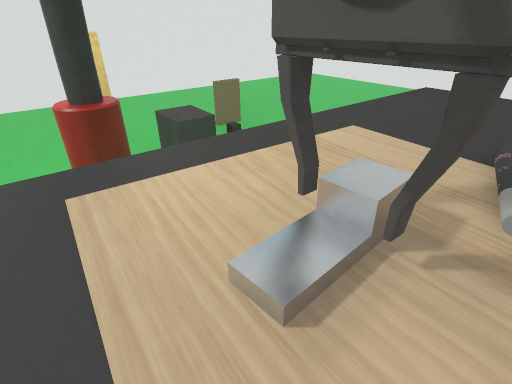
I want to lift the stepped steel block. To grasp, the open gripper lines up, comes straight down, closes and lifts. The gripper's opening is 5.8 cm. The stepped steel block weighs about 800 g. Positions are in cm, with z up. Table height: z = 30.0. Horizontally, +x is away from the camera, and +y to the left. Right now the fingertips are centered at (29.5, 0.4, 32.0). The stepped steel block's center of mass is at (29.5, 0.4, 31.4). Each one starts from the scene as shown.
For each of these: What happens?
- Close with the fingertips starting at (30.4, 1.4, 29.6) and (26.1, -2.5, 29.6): A finger hits the stepped steel block on the way in.
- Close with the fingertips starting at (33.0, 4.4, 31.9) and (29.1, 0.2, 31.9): A finger hits the stepped steel block on the way in.
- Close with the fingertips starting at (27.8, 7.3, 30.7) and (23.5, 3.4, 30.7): It swings in the fingers, since they grip too far from its center of mass.
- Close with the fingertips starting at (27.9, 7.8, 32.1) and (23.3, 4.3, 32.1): The fingers miss it, and close on air.
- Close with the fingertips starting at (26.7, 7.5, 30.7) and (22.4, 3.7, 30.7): It swings in the fingers, since they grip too far from its center of mass.
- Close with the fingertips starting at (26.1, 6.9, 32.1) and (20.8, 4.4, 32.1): The fingers miss it, and close on air.
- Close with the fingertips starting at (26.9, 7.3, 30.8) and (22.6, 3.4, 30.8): It swings in the fingers, since they grip too far from its center of mass.
